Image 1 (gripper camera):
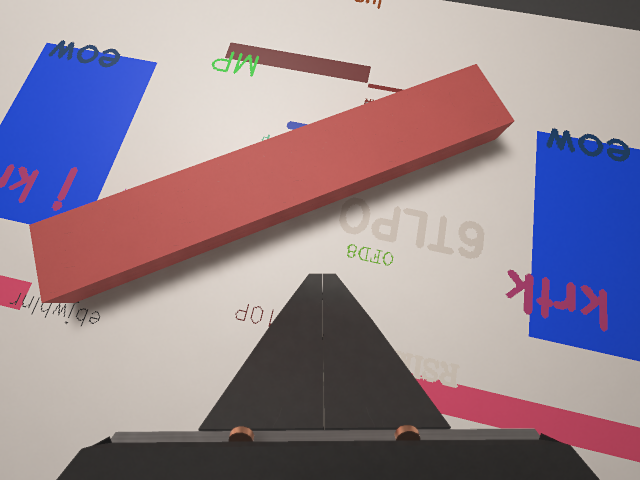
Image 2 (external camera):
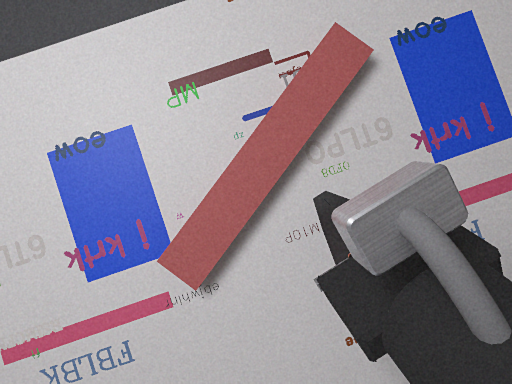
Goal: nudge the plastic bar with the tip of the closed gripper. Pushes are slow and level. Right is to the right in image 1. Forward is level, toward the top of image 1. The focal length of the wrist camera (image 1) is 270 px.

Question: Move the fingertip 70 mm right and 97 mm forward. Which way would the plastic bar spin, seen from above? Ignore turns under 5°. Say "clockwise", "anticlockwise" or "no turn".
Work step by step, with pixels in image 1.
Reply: The push goes from (322, 278) to (434, 120).
In image 1, it goes mostly up.
The center of mass is at (283, 178).
The push's line passes right of the center of mass.
Pushing up, right of the center of mass, turns it counterclockwise.
Answer: anticlockwise

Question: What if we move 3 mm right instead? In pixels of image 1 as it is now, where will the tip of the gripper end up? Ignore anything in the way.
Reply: (327, 278)
